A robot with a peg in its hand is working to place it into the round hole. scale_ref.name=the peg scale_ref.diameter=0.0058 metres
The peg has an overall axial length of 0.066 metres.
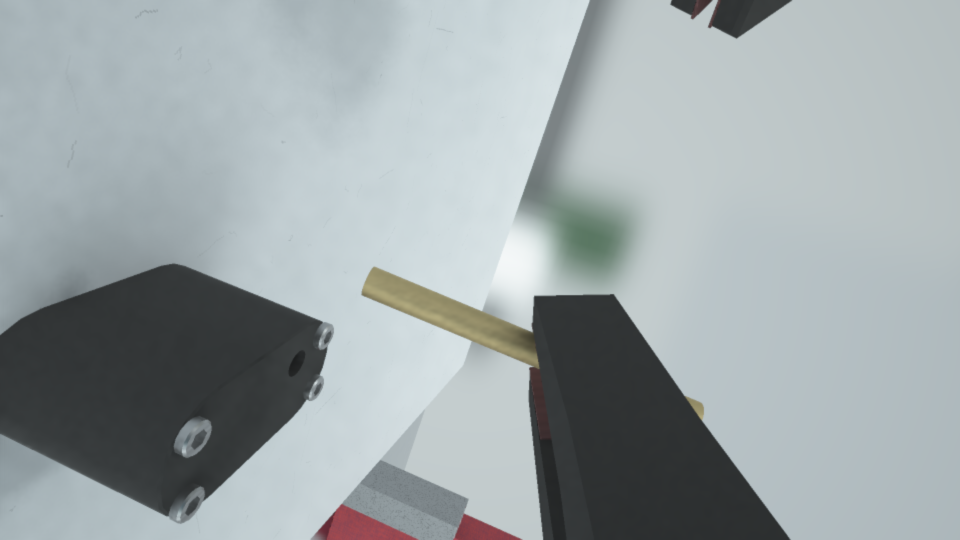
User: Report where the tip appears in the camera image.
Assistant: (368, 280)
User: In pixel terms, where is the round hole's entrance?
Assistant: (297, 363)
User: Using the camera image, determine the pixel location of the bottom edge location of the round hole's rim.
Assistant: (290, 376)
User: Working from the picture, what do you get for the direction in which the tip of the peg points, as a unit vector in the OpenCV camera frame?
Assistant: [-0.92, -0.39, -0.02]
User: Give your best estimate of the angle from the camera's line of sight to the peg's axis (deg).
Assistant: 81
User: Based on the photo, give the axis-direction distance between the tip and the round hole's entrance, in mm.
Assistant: 14.1
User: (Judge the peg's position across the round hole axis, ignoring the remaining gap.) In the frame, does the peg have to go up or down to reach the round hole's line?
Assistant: It has to go down in the frame.
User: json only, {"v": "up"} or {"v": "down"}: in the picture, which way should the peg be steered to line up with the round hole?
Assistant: {"v": "down"}
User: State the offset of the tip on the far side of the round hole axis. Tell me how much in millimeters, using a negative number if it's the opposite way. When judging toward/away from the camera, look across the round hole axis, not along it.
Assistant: -19.6
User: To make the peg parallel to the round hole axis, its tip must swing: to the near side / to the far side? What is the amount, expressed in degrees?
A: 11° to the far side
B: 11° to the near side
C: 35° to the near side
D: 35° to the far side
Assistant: A
